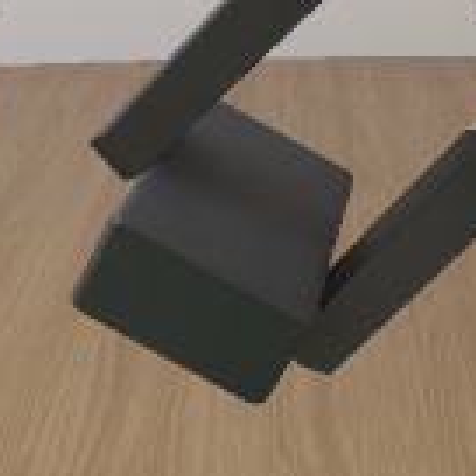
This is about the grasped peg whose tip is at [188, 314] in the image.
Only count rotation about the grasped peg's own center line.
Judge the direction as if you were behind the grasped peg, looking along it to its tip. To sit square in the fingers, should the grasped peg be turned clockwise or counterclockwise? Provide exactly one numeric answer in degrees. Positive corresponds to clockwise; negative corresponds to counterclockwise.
-19
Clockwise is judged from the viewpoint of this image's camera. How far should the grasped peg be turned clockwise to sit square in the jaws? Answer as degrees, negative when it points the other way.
19
